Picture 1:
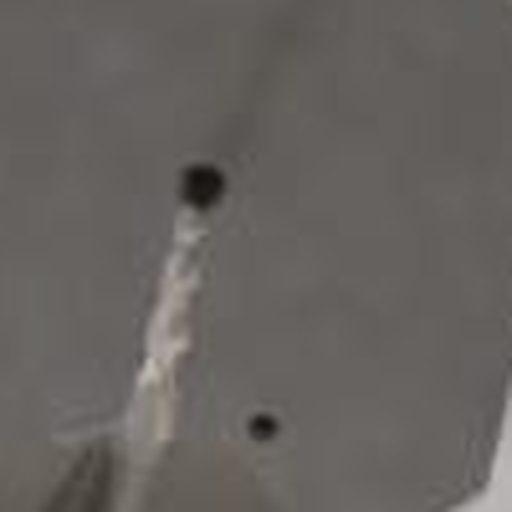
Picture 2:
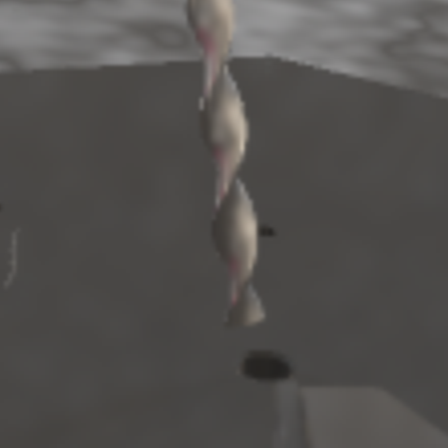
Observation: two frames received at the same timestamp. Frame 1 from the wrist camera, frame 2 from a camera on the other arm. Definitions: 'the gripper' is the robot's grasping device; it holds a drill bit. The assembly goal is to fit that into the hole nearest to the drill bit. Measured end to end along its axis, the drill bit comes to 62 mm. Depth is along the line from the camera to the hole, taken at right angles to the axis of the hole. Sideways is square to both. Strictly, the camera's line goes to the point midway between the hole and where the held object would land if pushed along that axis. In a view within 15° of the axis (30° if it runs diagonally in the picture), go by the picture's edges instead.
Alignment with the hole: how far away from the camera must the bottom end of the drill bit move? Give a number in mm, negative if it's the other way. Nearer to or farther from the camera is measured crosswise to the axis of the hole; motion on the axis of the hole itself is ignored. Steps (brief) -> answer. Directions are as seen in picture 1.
Picture 1: leading end at [196, 221], hole at [202, 188]
Picture 2: leading end at [243, 320], hole at [265, 365]
Let g be the gap along the axis, d the offset away from picture 1's camera, and s the offset to the right in picture 1
s ≈ 0.8 mm
In picture 1 it looks 3.5 mm out along the axis: 0.28 g + 0.96 d - 0.01 s = 3.5
In picture 2 it looks 3.9 mm out along the axis: 0.87 g + 0.26 d - 0.41 s = 3.9
Solving: g = 4.1 mm, d = 2.5 mm
Answer: -2.5
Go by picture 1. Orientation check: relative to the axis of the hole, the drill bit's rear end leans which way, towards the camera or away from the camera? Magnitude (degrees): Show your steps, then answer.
If it were straight, the drill bit would be seen about 17° from end-on
It's seen about 28° from end-on
Its rear end leans 28 - 17 = 11° away from the camera, so its leading end points towards the camera
Answer: away, 11°
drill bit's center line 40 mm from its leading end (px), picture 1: [147, 435]
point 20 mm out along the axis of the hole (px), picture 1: [179, 241]
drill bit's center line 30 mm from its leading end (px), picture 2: [210, 14]
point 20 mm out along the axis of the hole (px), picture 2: [288, 172]
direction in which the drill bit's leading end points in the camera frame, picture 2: [0.10, 0.91, 0.41]
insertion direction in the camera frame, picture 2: [-0.10, 0.89, 0.44]
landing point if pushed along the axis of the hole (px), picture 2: [239, 359]
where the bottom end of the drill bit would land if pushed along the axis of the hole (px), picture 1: [201, 211]
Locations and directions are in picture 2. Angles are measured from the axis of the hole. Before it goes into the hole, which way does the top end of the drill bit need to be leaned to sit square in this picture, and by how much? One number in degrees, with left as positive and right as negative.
-11°
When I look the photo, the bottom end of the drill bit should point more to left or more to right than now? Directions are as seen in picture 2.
left
